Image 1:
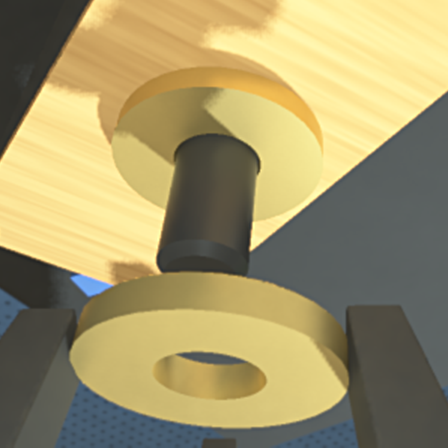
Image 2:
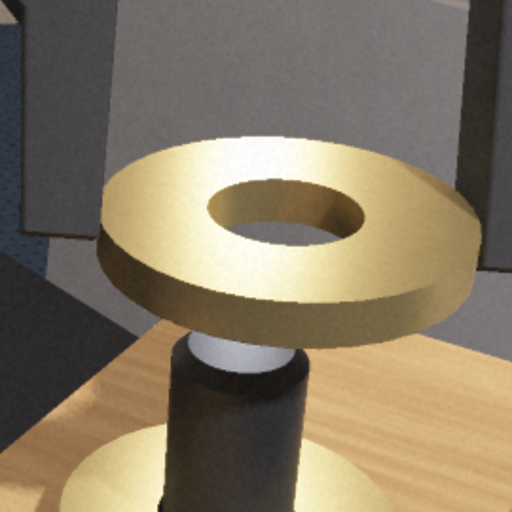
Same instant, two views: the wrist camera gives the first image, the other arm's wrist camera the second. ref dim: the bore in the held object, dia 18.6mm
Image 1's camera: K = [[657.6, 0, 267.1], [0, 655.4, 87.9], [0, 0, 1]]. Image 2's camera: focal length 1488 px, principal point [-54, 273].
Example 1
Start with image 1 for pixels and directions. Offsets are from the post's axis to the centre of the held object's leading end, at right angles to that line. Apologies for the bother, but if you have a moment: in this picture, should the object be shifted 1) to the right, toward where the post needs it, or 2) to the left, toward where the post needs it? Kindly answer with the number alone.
2
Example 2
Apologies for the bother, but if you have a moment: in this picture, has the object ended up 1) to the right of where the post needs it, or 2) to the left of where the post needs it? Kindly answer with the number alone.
1
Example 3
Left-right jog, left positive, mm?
4 mm
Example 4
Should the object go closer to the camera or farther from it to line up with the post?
Farther
